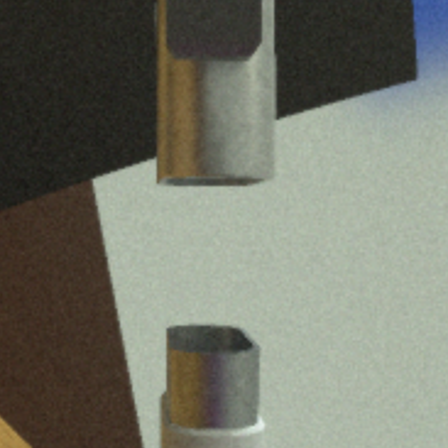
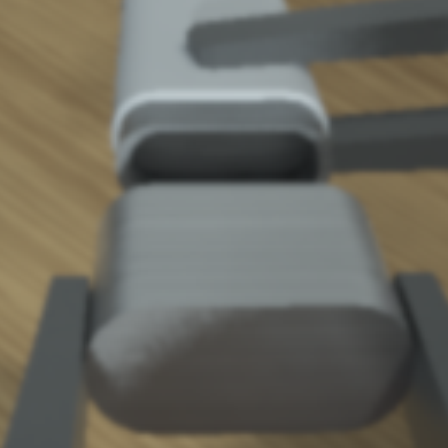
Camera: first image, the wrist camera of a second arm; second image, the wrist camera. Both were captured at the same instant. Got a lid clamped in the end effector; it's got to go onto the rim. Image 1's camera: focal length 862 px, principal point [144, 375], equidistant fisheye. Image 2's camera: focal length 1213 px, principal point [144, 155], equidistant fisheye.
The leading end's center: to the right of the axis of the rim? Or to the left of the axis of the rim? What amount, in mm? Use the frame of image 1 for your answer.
0.0 mm

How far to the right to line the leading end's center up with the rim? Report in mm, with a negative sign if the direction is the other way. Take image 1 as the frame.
0.0
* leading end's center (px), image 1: [211, 182]
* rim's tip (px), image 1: [210, 337]
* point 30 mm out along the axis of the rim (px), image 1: [211, 119]
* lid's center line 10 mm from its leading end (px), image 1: [211, 109]
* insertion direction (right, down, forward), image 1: [0.00, 0.98, 0.18]
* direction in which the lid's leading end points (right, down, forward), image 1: [0.00, 0.98, 0.18]
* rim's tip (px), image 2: [224, 166]
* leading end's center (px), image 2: [234, 241]
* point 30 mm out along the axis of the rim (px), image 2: [239, 278]
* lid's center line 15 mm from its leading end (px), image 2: [243, 307]
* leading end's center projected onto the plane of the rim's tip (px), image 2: [224, 166]
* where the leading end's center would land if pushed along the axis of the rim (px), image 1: [210, 337]
